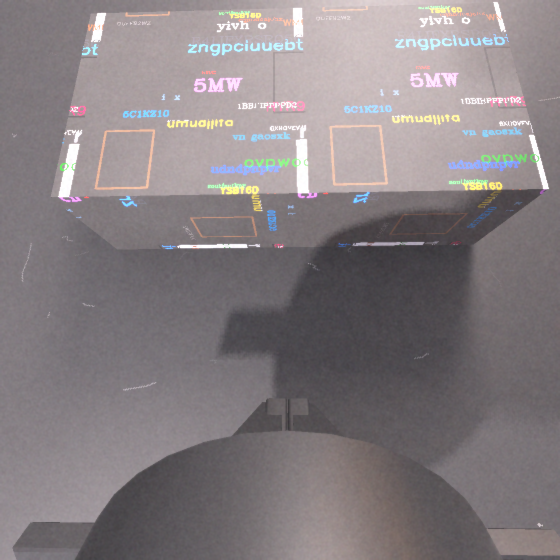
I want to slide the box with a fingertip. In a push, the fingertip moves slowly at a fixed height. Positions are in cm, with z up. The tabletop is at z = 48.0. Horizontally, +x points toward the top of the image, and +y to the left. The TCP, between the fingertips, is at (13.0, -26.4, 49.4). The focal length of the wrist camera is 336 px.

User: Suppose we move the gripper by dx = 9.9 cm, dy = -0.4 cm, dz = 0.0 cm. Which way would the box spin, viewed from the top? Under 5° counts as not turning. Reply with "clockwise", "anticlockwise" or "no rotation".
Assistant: no rotation
